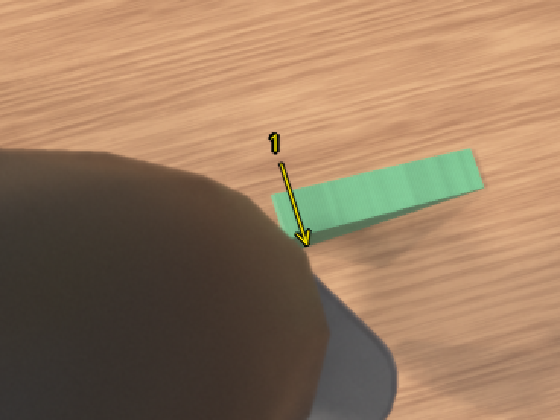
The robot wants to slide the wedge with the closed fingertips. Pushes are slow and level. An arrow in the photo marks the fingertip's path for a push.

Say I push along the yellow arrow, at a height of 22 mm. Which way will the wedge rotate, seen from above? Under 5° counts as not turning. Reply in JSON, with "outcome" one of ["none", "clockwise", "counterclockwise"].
{"outcome": "counterclockwise"}
